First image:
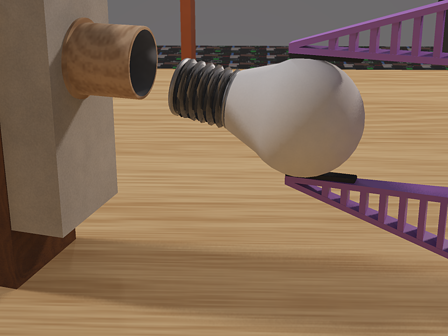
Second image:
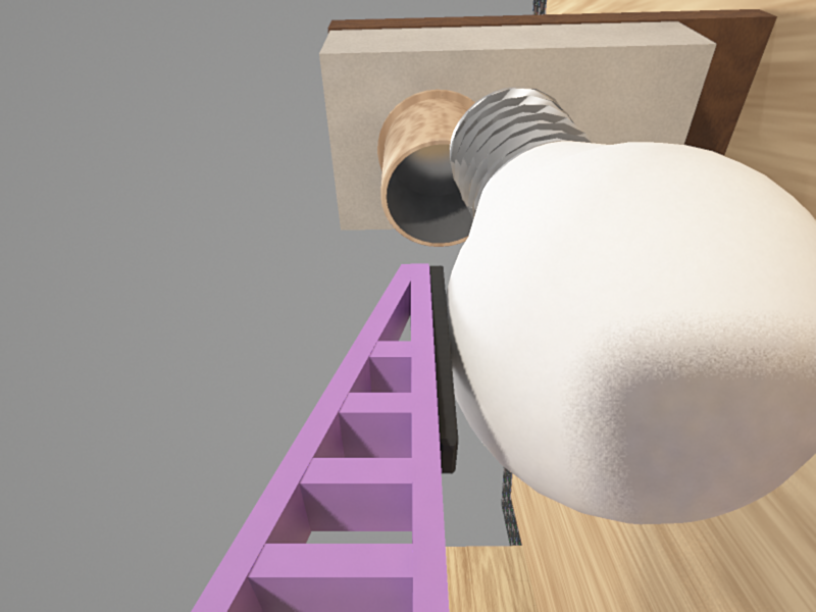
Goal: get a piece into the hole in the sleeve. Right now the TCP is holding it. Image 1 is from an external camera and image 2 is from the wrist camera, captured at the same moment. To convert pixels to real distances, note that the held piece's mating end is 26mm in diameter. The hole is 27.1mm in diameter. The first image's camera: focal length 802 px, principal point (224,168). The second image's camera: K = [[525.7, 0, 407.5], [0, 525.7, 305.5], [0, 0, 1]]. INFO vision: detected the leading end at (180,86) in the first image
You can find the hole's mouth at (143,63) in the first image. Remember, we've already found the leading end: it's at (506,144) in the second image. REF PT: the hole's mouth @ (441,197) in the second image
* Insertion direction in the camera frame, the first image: [-0.95, -0.11, 0.30]
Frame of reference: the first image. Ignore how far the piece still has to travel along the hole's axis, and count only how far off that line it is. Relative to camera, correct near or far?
Near
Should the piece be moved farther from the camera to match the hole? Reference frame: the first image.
No
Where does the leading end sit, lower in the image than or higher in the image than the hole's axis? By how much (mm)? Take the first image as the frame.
Lower, 8.4 mm
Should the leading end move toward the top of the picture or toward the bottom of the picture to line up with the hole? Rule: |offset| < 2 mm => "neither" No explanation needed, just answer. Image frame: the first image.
Up
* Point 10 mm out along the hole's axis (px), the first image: (166,64)
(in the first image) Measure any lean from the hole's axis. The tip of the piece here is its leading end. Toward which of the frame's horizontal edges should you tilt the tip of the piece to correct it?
Toward the bottom edge
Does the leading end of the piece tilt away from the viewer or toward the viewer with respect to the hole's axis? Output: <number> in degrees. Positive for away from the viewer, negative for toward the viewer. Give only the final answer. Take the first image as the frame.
1
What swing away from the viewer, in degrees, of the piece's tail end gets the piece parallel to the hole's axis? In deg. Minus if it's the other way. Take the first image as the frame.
1
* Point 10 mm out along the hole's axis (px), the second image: (443,217)
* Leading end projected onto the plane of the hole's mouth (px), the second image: (500,128)
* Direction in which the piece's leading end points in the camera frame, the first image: [-0.92, -0.26, 0.29]
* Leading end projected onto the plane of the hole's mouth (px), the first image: (160,84)
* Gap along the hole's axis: 9.0 mm
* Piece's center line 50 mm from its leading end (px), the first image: (290,114)
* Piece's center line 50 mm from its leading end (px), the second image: (603,301)
